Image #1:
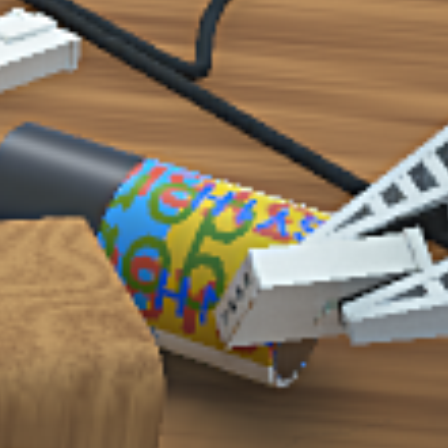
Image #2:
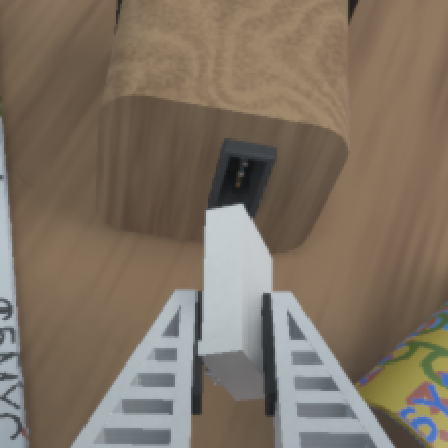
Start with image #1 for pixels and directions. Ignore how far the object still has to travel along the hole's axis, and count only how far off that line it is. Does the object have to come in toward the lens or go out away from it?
out
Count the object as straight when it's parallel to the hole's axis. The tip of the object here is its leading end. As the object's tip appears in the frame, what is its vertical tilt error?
Tip tilted down
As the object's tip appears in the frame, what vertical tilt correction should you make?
Tip tilted up
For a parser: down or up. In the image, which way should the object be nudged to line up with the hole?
down
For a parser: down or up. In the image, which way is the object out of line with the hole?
up
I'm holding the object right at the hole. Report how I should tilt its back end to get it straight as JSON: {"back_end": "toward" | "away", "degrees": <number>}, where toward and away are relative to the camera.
{"back_end": "toward", "degrees": 2}
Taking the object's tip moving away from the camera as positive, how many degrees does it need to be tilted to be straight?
2°
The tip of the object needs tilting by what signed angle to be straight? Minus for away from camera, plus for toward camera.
-2°
